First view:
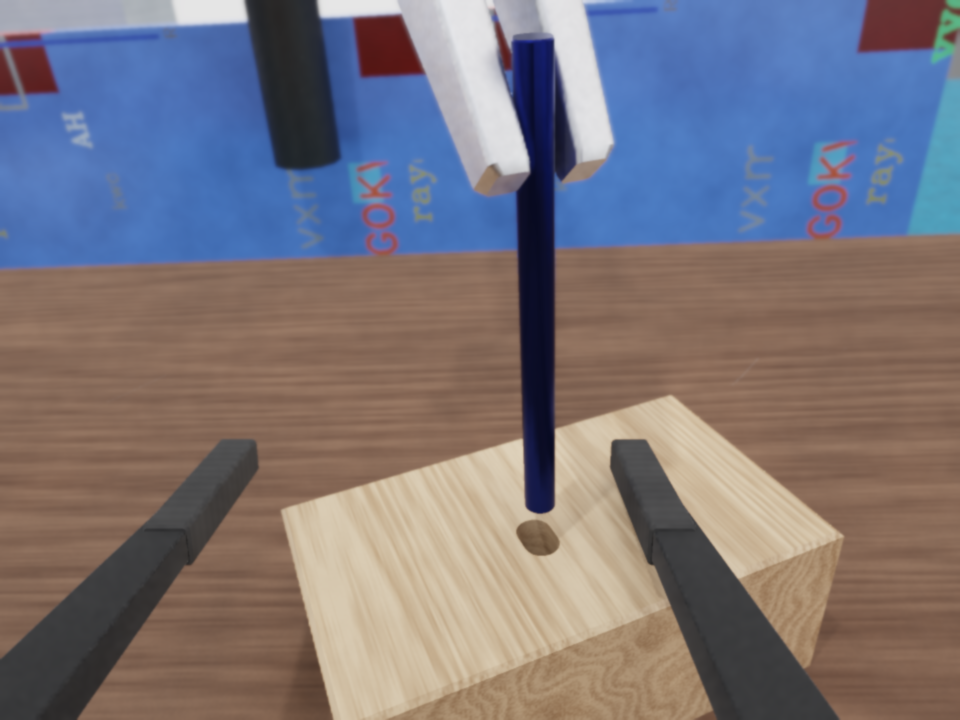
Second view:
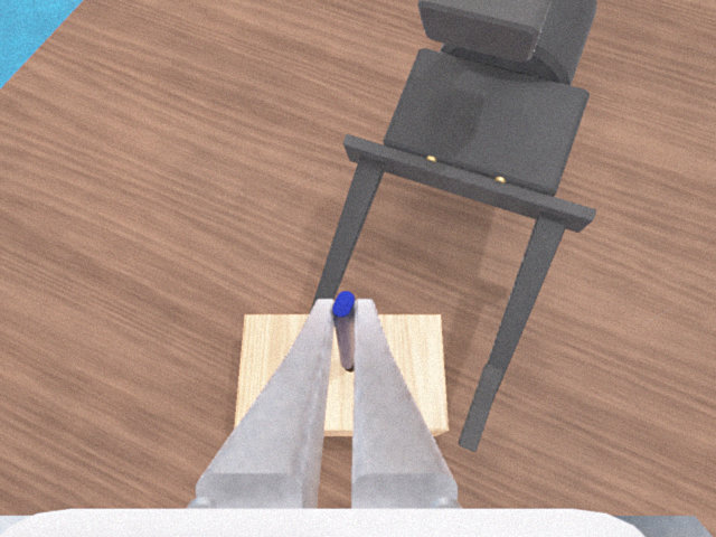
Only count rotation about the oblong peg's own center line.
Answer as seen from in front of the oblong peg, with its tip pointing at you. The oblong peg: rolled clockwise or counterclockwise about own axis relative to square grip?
Counterclockwise
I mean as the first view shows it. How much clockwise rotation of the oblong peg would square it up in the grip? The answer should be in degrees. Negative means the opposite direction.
-25
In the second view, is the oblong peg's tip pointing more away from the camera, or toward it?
Away
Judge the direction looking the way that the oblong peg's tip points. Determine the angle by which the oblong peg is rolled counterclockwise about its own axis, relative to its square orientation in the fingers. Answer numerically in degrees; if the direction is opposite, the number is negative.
-25
